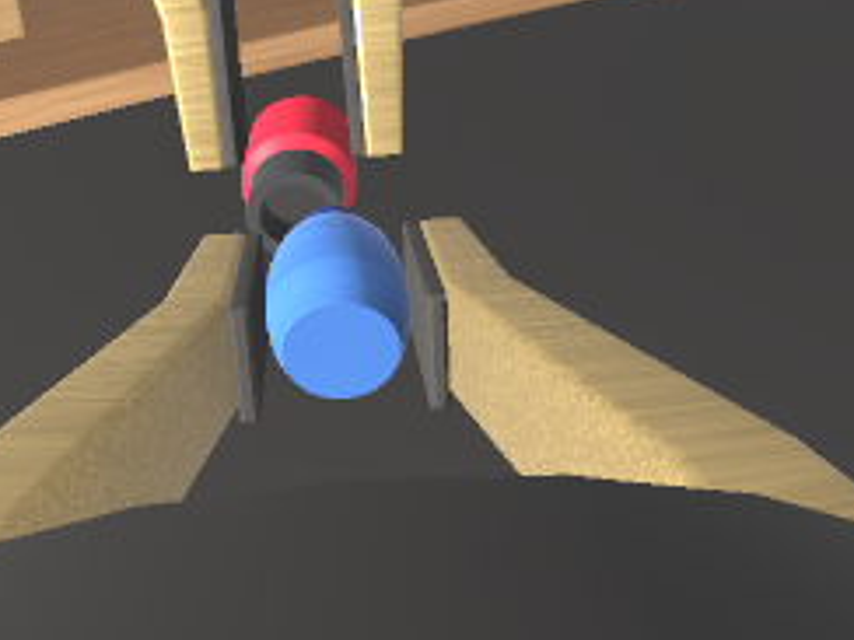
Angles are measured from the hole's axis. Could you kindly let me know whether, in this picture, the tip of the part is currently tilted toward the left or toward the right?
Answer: The tip is tilted toward the left.
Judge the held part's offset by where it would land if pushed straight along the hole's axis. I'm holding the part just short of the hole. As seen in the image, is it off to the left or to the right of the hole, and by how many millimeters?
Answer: To the right, 5.6 mm
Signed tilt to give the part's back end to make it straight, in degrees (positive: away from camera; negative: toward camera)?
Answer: +2°
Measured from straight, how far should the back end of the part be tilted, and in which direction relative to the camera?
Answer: 2°, away from the camera
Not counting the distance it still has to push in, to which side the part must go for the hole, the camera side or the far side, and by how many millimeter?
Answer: To the far side, 1.7 mm.
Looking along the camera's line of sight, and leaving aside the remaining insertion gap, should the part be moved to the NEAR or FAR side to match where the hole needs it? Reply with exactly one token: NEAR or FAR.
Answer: FAR
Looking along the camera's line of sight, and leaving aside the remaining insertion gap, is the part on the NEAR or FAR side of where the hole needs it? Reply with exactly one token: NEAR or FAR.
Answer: NEAR
